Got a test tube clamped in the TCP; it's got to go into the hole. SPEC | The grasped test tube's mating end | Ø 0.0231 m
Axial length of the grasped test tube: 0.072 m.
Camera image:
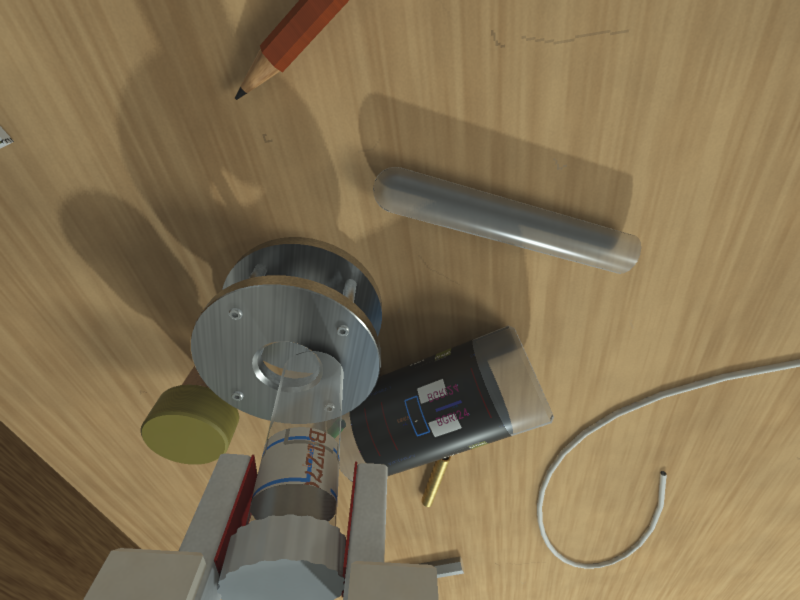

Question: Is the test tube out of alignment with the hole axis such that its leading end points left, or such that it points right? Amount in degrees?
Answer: 4° left

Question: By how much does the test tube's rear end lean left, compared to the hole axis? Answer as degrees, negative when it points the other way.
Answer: -4

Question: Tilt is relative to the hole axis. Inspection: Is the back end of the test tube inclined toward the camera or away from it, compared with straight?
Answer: The back end is inclined 2° toward the camera.
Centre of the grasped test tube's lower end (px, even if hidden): (313, 372)
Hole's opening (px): (288, 368)
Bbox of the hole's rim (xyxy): [256, 344, 319, 389]
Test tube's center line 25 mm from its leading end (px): (306, 424)
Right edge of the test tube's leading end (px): (339, 377)
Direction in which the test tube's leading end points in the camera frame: [-0.09, -0.54, 0.84]
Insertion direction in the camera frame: [-0.02, -0.56, 0.83]
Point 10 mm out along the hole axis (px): (282, 387)
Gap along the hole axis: 2.2 mm
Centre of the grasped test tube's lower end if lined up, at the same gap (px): (286, 372)
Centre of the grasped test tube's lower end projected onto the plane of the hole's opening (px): (314, 368)
